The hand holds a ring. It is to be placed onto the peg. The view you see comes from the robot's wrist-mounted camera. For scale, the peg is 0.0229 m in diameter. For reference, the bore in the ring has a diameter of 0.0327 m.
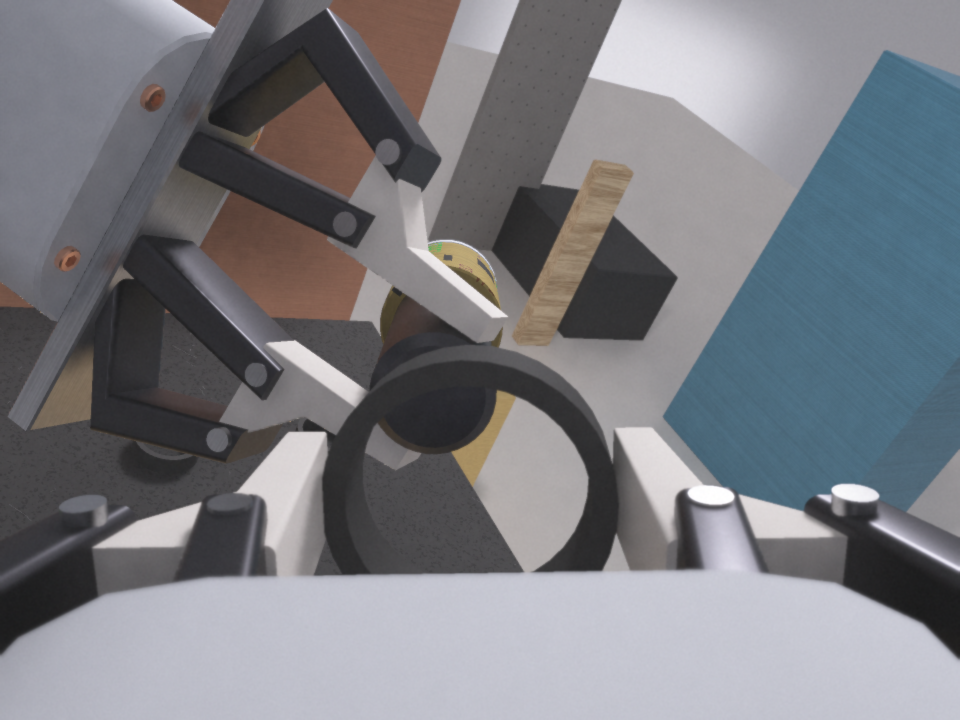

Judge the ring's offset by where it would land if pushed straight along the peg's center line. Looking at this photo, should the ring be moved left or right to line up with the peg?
It should be moved left.

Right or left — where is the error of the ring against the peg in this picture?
Right

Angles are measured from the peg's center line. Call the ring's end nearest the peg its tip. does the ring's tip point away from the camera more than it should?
yes

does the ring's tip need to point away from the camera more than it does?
no

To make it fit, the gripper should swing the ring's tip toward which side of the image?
Left

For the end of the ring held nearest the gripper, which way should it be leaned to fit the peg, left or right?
right

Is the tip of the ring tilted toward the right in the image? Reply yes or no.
yes

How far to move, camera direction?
2.4 mm toward the camera.

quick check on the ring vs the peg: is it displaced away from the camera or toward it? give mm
away from the camera, 2.4 mm

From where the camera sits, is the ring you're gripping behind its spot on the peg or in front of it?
Behind
